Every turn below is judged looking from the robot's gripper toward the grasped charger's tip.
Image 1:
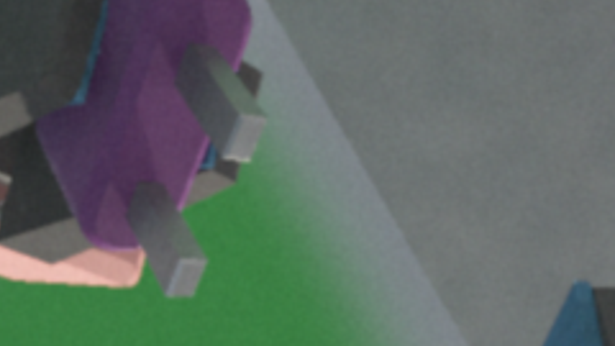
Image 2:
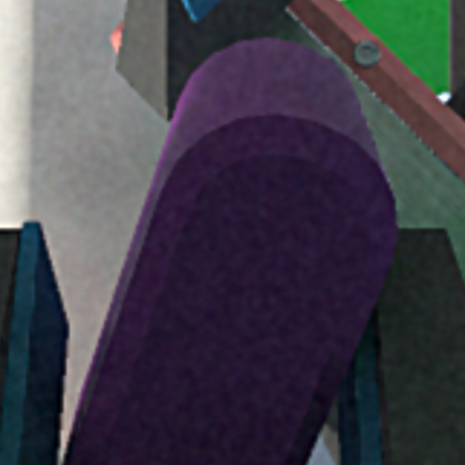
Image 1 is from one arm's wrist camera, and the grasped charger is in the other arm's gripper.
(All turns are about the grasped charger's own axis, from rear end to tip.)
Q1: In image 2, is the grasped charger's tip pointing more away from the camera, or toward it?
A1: Away
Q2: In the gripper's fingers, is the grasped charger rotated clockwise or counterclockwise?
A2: Clockwise
